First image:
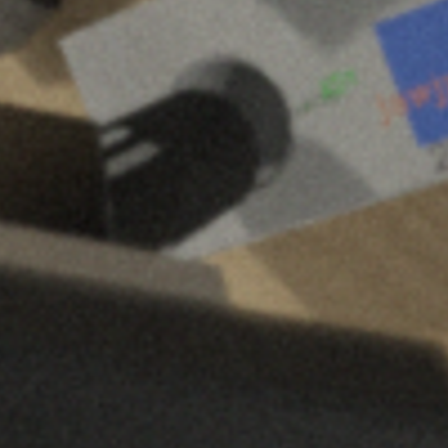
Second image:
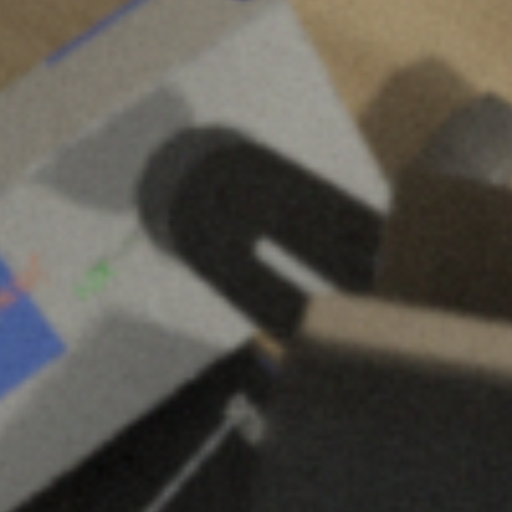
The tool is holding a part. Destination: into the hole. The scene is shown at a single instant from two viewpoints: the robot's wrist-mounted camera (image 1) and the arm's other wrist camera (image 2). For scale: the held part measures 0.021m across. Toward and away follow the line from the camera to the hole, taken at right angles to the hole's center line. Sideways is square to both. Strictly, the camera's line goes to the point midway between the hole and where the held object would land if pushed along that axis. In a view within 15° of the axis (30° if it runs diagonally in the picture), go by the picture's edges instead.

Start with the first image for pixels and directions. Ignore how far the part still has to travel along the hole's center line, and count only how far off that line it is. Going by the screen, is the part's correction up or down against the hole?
The correction is up on the screen.
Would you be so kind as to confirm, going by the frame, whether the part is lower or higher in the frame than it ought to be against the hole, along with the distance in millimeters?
Lower, 1.9 mm
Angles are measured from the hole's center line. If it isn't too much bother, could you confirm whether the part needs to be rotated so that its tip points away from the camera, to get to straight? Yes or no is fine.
Yes
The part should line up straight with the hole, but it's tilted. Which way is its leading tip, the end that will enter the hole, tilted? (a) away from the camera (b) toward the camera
b
